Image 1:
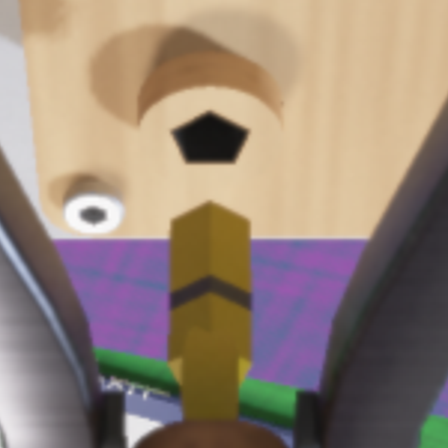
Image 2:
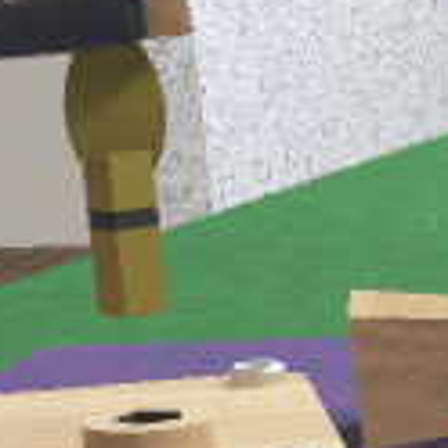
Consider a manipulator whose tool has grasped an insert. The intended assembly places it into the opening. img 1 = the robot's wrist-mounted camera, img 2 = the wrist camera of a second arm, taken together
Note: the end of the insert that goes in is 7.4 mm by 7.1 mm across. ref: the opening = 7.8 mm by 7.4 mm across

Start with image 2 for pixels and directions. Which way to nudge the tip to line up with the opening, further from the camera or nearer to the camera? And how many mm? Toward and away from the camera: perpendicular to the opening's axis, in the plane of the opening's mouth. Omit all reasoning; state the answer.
0.0 mm
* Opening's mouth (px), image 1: [210, 139]
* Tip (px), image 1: [210, 226]
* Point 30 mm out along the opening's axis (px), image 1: [210, 395]
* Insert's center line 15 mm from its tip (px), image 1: [210, 357]
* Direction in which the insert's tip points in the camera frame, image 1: [0.00, -0.84, 0.54]
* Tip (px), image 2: [137, 311]
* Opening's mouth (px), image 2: [148, 417]
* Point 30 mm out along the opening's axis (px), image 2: [116, 125]
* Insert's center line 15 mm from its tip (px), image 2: [120, 166]
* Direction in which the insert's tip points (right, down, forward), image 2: [0.10, 0.99, -0.04]
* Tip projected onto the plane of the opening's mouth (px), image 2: [148, 417]
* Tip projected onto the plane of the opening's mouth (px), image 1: [210, 139]
